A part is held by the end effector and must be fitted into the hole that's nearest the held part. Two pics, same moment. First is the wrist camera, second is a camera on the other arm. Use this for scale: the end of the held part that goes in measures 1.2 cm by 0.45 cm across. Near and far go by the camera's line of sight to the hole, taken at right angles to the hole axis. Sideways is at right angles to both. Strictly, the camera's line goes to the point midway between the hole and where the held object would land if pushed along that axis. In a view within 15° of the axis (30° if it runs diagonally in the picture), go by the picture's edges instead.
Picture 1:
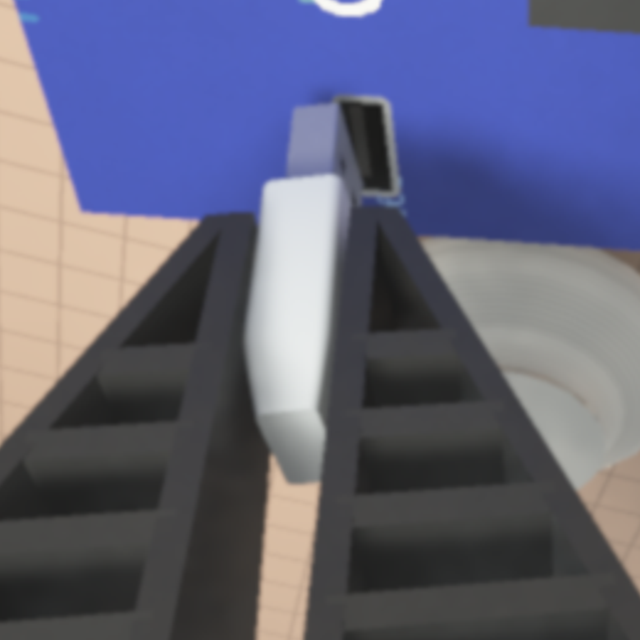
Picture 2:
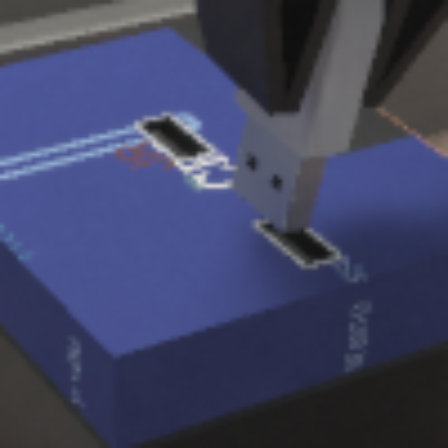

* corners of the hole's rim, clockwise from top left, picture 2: (257, 223), (287, 215), (337, 256), (306, 265)
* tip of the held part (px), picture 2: (268, 208)
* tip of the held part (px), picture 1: (329, 146)
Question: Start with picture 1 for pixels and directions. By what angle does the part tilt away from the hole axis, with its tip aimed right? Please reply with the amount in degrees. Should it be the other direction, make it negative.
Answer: -11
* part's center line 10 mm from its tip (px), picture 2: (285, 141)
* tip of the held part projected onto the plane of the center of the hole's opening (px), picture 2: (267, 234)
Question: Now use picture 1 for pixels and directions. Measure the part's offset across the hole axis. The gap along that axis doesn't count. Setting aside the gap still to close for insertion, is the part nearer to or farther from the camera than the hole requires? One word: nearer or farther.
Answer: nearer
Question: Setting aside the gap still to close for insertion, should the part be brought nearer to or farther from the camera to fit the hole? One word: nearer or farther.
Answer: farther
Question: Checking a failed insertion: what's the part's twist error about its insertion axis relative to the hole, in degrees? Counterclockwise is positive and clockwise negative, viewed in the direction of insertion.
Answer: 5°
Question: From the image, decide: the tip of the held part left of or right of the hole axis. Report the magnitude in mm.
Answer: left, 3.6 mm
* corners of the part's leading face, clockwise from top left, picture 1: (293, 106), (338, 101), (363, 184), (320, 189)
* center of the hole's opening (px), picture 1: (366, 147)
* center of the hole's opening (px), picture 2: (297, 239)
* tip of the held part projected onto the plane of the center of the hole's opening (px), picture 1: (338, 123)
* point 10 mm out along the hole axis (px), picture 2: (299, 172)
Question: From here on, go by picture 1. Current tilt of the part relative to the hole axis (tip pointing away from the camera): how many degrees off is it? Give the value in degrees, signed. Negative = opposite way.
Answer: -1
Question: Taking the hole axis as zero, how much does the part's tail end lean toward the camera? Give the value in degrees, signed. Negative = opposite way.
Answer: -1
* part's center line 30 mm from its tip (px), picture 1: (307, 383)
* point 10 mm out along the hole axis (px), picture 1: (344, 208)
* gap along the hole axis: 4.0 mm
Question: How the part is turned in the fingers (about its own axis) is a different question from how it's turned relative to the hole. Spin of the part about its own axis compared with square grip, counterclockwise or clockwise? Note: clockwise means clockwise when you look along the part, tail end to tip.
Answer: counterclockwise
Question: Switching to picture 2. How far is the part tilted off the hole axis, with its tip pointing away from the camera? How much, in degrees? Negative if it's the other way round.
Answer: -1
